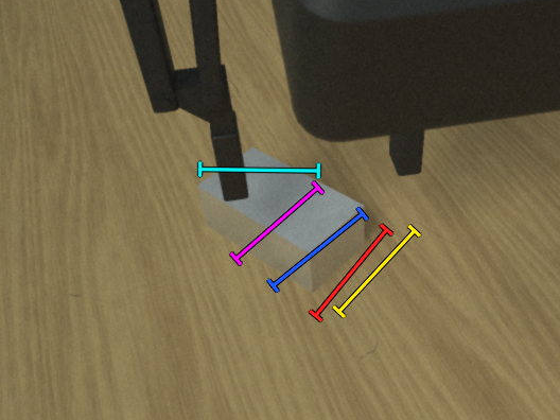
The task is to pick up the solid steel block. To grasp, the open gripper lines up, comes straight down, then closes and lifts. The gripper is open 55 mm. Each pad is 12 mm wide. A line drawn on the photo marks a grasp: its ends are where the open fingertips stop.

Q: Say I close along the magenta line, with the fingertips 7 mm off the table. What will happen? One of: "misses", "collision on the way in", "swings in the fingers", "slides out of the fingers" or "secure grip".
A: secure grip
